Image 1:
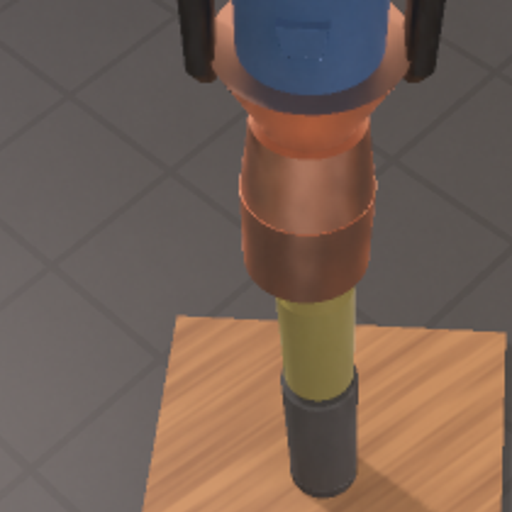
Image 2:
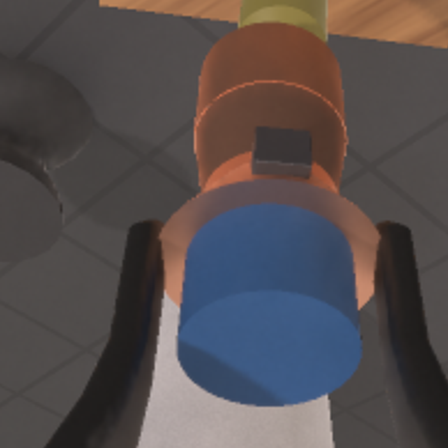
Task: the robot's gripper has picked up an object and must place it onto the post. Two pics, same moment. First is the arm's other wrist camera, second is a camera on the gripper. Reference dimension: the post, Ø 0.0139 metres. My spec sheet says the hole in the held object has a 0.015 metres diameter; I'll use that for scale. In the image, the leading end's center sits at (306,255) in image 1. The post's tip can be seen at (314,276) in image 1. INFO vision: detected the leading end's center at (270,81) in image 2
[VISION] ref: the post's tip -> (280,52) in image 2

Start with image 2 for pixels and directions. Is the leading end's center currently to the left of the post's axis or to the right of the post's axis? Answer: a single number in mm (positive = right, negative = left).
-1.0
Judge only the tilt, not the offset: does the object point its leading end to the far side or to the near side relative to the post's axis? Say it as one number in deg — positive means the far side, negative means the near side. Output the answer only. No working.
3
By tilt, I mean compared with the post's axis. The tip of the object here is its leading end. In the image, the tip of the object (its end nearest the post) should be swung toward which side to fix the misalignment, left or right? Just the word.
right
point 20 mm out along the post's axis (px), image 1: (309,187)
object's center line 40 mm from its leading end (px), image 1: (310,22)
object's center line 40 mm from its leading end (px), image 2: (269,282)
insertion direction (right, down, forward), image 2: [0.06, -0.69, 0.72]
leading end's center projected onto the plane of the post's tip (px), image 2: (273,56)
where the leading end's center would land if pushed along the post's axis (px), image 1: (307,280)
